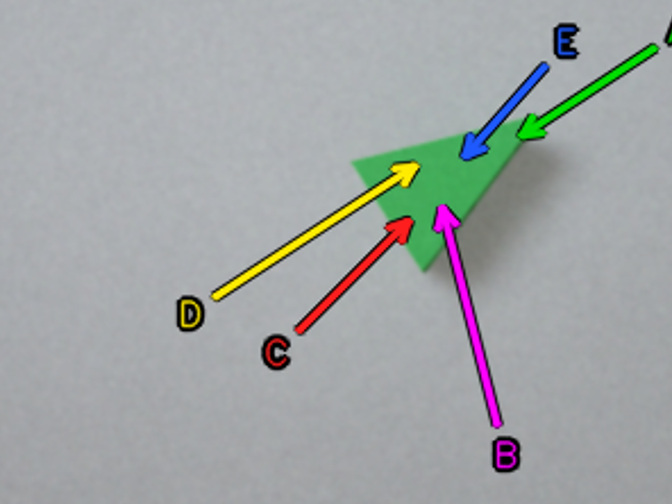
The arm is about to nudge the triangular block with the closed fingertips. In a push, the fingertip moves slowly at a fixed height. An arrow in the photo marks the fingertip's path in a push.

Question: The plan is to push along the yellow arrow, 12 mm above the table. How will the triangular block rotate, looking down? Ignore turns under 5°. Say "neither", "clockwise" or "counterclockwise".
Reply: clockwise
